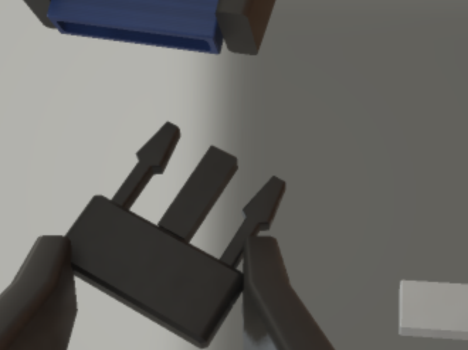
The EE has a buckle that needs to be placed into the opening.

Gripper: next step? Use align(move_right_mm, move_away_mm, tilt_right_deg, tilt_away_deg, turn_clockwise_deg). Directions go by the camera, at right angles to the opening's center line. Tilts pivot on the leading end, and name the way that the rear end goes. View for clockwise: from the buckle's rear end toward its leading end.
align(-27.1, -2.8, 21, 6, -2)

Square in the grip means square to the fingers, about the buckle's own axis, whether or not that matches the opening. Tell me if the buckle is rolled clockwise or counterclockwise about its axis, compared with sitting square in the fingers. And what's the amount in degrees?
4 degrees counterclockwise

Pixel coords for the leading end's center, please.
[225, 155]

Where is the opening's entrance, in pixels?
[133, 36]

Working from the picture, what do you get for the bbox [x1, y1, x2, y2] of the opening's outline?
[55, 20, 212, 51]

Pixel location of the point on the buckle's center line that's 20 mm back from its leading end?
[179, 223]

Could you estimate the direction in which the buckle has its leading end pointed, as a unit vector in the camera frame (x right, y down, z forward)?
[0.51, -0.79, 0.35]

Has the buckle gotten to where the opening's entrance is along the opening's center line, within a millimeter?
no

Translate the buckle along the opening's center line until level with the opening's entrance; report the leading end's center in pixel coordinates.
[244, 68]

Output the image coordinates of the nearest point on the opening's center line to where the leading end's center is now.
[111, 125]
